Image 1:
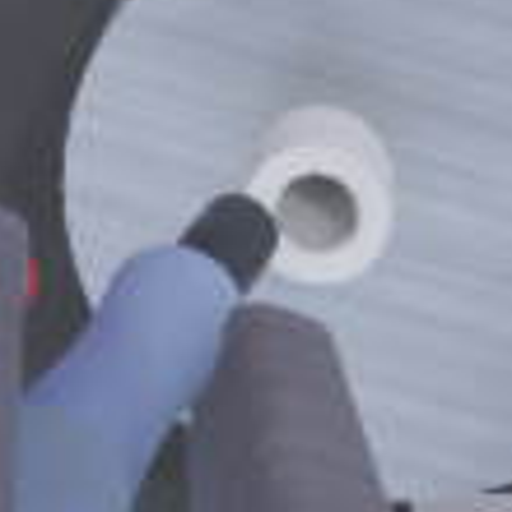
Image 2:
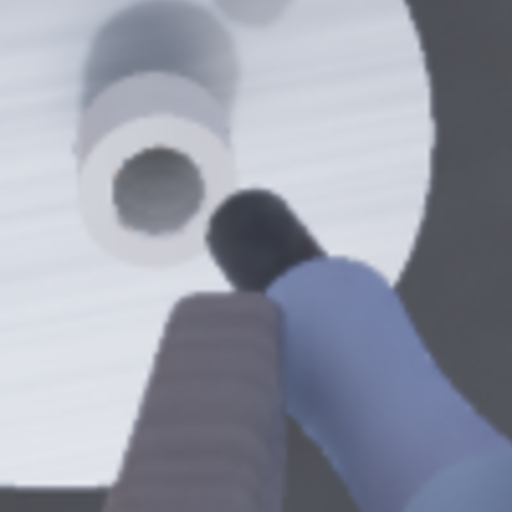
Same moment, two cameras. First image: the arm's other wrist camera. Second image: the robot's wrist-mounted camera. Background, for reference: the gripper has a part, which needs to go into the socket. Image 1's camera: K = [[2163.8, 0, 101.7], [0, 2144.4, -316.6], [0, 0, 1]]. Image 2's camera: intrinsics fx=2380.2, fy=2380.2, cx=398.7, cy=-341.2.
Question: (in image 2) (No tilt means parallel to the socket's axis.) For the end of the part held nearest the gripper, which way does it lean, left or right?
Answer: right
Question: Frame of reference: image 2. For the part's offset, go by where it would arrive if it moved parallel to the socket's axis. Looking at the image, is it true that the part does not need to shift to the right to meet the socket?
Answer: Yes
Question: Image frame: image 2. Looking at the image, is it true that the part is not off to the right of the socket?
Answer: No
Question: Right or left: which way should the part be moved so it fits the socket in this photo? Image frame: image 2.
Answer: left
